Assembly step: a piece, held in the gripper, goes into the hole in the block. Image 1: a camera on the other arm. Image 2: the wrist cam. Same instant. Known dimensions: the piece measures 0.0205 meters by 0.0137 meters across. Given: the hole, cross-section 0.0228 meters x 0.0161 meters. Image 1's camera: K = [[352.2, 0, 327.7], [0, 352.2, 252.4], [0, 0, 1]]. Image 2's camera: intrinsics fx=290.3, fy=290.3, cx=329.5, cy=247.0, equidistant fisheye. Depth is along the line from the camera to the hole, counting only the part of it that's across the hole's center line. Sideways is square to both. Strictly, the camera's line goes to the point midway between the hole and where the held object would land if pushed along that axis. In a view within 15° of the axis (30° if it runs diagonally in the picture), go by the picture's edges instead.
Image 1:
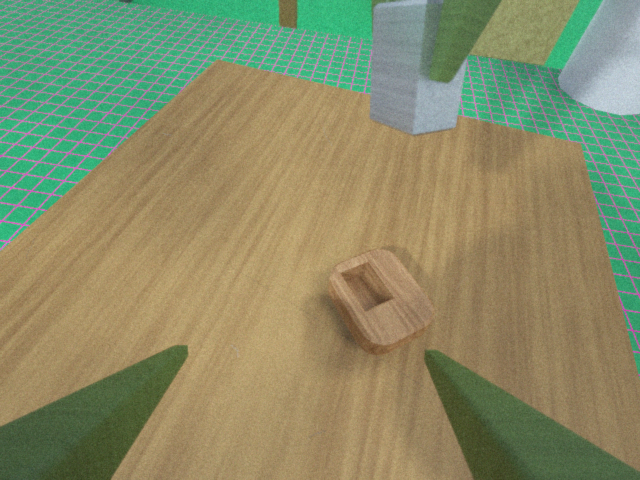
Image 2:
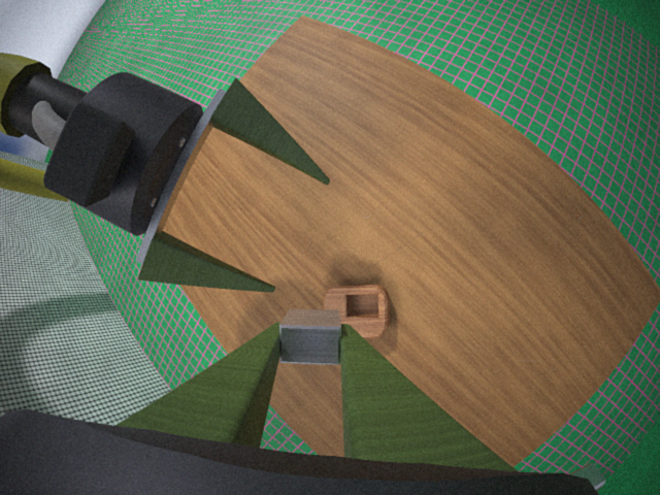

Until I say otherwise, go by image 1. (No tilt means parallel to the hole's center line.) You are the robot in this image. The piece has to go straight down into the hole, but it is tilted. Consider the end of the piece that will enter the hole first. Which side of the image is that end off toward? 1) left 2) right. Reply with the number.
2
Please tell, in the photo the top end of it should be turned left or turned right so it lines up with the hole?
right
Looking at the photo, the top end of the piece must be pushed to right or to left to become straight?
right
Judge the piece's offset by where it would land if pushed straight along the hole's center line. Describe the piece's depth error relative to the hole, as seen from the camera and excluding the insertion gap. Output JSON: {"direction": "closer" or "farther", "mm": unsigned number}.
{"direction": "closer", "mm": 2}
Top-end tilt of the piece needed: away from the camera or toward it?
The top end needs tilting 17.1° toward the camera.
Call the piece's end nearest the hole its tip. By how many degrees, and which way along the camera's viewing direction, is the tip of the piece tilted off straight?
17.1° toward the camera
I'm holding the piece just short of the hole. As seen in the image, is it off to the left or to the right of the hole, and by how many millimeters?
To the left, 2 mm
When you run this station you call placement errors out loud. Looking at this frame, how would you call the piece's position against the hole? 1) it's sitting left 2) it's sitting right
1
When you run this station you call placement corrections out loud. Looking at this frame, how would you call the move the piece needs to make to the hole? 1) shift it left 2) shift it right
2
